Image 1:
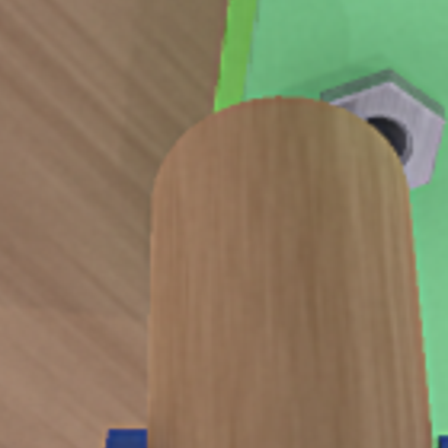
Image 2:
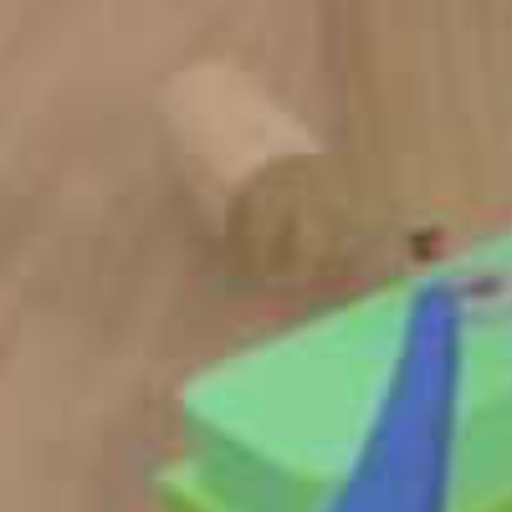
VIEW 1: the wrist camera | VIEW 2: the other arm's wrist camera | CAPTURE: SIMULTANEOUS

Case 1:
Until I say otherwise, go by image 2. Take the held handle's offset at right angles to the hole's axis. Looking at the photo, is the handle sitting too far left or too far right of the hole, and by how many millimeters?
Too far left, 7 mm
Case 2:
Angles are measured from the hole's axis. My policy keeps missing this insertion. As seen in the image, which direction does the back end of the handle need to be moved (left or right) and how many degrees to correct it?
Left, 1.7 degrees
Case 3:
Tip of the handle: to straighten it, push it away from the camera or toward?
Toward
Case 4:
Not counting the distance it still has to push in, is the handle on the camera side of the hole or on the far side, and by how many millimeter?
On the far side, 8 mm.
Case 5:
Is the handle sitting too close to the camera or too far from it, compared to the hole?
Too far
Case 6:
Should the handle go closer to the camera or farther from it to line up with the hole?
Closer
